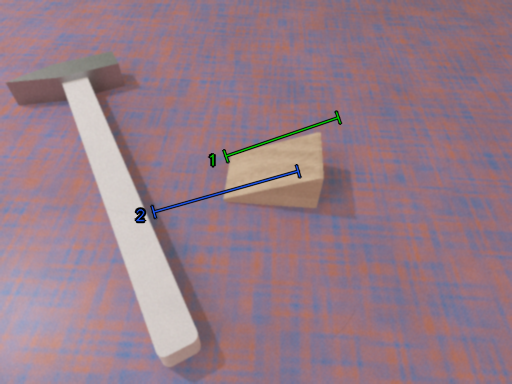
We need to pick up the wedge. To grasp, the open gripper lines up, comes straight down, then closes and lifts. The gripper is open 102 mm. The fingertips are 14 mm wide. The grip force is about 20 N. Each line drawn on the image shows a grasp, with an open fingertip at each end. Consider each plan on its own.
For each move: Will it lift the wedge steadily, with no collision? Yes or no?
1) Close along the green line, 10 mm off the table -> No
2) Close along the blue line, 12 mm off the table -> No
